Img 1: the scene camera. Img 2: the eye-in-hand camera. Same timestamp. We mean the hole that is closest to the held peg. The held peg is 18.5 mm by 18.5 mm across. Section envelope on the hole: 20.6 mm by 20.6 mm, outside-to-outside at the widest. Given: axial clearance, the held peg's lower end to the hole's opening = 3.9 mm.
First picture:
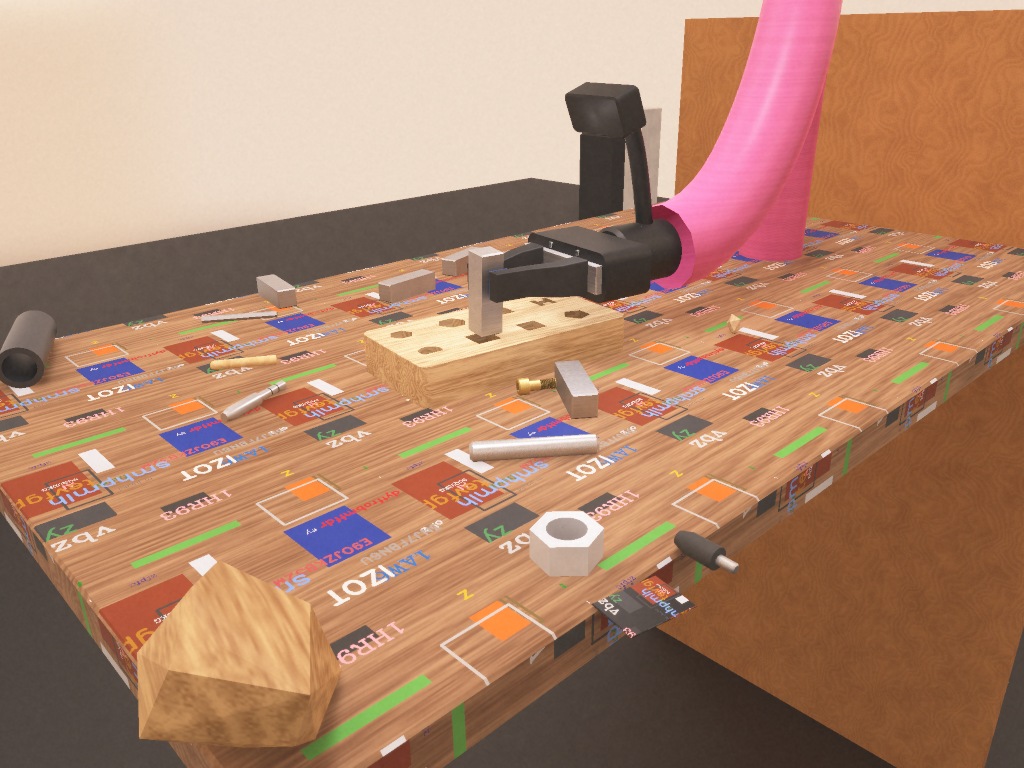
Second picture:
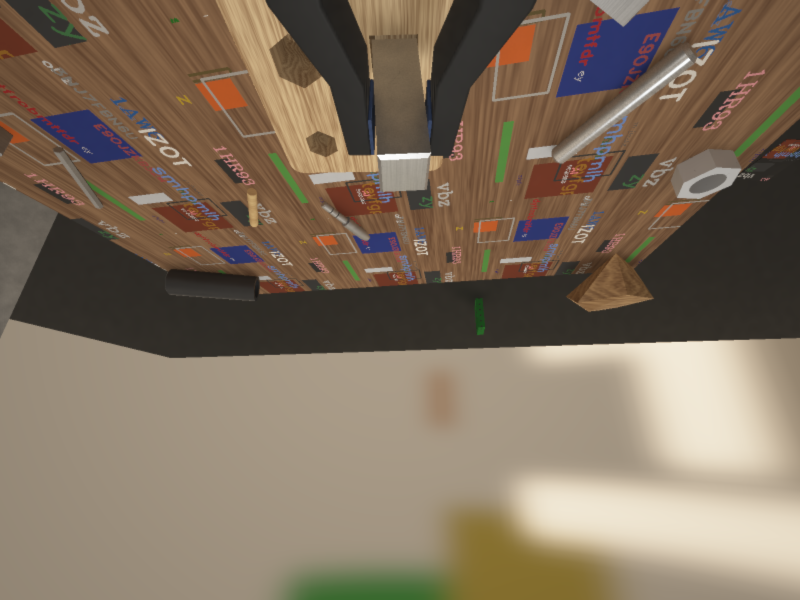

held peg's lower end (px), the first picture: (485, 332)
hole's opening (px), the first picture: (482, 337)
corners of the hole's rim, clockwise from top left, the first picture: (464, 336), (486, 331), (501, 338), (479, 344)
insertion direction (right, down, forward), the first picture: [0.01, 0.92, 0.39]
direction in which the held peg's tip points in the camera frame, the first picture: [-0.02, 0.90, 0.44]
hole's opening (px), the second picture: (394, 60)
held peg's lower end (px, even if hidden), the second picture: (394, 60)
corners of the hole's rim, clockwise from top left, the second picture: (368, 35), (417, 34), (416, 82), (373, 83)
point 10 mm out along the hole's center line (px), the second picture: (394, 75)
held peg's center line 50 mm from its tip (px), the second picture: (401, 147)
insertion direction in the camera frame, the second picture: [0.00, -0.93, 0.36]
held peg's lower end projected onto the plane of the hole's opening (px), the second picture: (394, 54)
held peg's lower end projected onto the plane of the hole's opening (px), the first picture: (485, 336)
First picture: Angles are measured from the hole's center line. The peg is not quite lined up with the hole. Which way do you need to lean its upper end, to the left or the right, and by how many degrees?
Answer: To the left, 2.1°
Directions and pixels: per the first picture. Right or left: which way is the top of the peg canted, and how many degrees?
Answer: Right, 2.1 degrees
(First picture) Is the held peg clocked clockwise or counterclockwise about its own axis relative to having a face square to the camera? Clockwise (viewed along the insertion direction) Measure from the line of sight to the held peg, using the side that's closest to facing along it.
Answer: counterclockwise
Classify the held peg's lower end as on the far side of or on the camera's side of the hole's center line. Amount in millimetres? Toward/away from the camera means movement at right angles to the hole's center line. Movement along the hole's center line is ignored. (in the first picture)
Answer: far side, 1.3 mm
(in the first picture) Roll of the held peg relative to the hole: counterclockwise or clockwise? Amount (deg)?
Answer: clockwise, 1.9 degrees
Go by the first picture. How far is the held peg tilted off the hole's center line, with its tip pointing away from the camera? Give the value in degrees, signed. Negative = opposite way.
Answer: 3.2
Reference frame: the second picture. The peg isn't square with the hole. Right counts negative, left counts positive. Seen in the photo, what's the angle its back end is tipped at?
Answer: -3.8°
